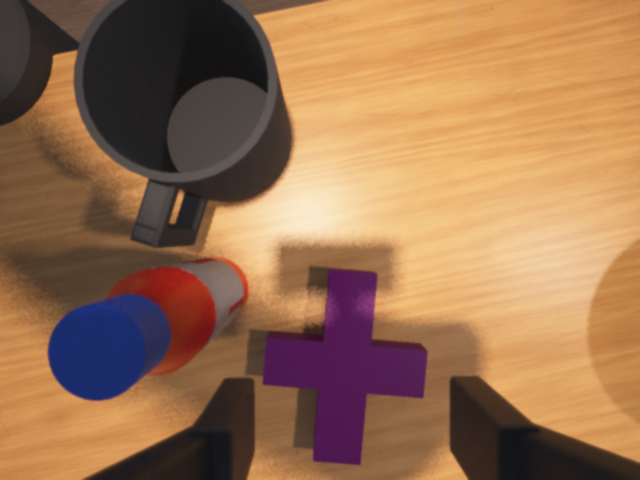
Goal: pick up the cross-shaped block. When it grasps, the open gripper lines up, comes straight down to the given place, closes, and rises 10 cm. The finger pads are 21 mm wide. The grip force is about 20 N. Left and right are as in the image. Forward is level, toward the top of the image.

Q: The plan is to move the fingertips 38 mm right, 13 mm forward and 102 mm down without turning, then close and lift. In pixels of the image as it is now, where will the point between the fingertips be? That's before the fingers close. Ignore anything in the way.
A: (397, 306)

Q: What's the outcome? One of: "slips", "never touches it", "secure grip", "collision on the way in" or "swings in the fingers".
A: collision on the way in

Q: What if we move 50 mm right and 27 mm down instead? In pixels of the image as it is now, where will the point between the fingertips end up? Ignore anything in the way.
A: (473, 378)

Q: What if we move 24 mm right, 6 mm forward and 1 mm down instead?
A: (428, 394)

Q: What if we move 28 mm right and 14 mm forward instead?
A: (441, 367)
